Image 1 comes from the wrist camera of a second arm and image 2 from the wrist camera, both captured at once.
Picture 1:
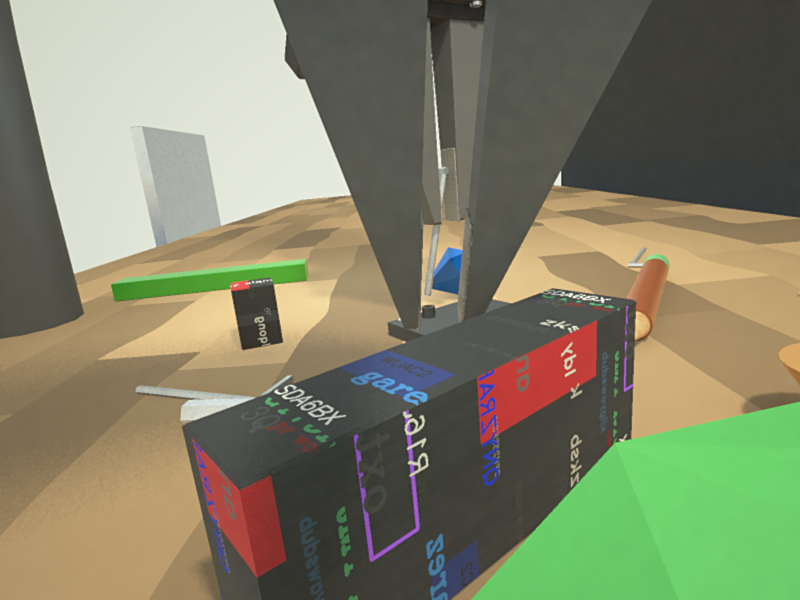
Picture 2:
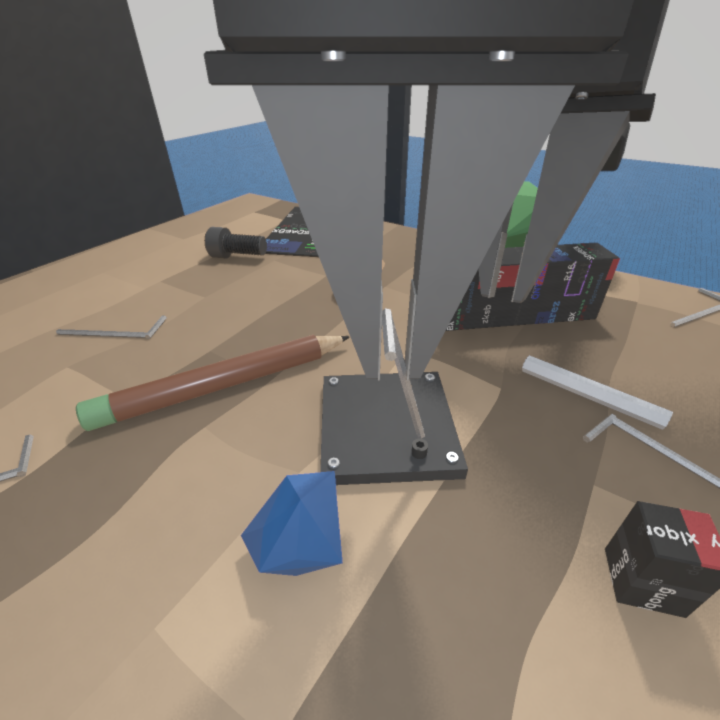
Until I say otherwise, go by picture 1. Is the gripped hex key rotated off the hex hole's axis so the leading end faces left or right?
Left
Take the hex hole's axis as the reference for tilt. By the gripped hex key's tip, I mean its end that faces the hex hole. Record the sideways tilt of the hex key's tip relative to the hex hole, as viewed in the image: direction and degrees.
Left, 12°
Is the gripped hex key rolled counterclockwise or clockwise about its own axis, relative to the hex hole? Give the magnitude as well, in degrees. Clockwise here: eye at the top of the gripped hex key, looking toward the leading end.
Unclear from this view: somewhere between 12° clockwise and 22° counterclockwise. I'd look again from closer, or from another side.
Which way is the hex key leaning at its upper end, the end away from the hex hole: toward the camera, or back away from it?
Back away from it
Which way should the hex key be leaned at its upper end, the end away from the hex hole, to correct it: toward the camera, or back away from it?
Toward the camera
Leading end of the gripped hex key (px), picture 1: [427, 295]
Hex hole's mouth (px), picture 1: [428, 306]
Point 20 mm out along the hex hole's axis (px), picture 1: [424, 266]
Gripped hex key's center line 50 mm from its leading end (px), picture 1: [441, 191]
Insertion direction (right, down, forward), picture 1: [0.09, 0.96, 0.27]
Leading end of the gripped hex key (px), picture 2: [421, 435]
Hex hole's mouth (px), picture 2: [420, 444]
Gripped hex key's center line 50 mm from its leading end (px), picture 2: [393, 339]
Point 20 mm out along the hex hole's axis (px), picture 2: [424, 410]
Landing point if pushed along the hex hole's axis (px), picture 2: [420, 444]
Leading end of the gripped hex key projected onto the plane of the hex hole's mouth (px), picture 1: [428, 306]
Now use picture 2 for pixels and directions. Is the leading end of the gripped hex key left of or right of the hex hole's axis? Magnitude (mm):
0.0 mm
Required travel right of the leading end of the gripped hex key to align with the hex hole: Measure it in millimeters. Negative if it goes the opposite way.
0.0
